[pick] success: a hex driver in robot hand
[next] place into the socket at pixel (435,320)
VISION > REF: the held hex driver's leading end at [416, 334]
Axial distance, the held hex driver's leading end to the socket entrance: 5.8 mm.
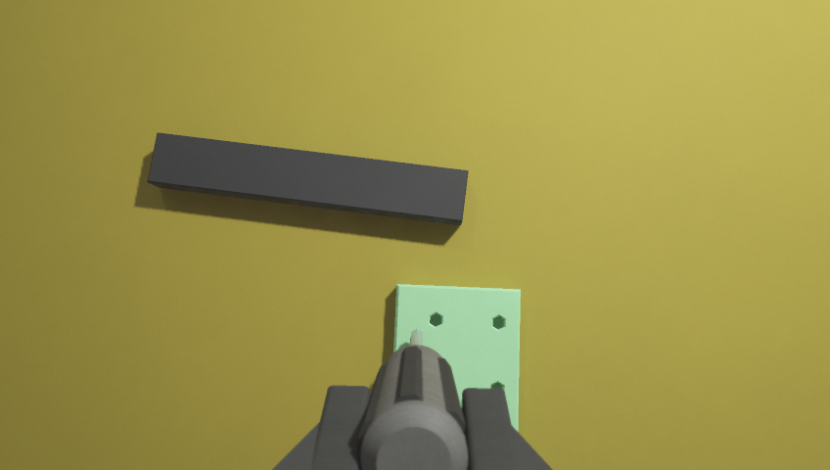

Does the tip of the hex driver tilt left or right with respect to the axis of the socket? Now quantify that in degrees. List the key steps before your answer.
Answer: Tip at [416, 334]
50 mm back along its center line: [416, 363]
If it were straight, that would be at [414, 341]
The difference has a component of 1.7 px right
At about 3.28 px/mm, that's 1.7 / 3.28 = 0.5 mm
Its tail end leans asin(0.5 / 50) = 1° that way, so its tip points left
Final answer: left, 1°
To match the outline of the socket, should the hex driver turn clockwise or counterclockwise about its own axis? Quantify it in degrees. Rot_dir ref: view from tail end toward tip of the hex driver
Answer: clockwise, 1°
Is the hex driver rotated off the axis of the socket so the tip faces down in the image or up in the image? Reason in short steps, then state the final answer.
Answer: Tip at [416, 334]
50 mm back along its center line: [416, 363]
If it were straight, that would be at [414, 341]
The difference has a component of 22.2 px down in the image
At about 3.34 px/mm, that's 22.2 / 3.34 = 6.6 mm
Its tail end leans asin(6.6 / 50) = 8° that way, so its tip points up in the image
Final answer: up
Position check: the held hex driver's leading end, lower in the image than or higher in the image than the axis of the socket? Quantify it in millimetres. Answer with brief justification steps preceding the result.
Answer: Tip at [416, 334], socket at [435, 320]
Gap along the axis ≈ 5.8 mm
Pushed straight in, it lands at [416, 334]
Its miss has a component of 14.0 px down in the image
Scale that way ≈ 2.5 px/mm
Offset = 14.0 / 2.5 = 5.6 mm
Final answer: lower, 5.6 mm
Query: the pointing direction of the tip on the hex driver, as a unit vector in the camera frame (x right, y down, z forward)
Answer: [0.01, 0.00, 1.00]
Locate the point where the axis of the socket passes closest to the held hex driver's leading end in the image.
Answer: [436, 320]
